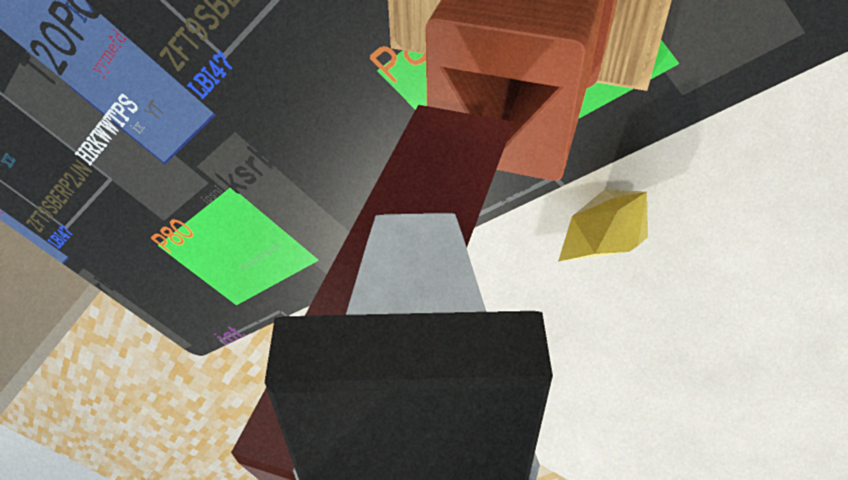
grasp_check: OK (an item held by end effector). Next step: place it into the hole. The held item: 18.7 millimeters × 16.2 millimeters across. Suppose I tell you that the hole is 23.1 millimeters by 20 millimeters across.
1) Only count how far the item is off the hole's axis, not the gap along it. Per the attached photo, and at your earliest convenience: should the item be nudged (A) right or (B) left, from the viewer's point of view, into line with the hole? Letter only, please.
A
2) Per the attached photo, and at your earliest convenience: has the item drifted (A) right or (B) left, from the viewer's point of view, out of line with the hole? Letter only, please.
B
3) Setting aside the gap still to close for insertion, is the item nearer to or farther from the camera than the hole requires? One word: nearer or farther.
farther
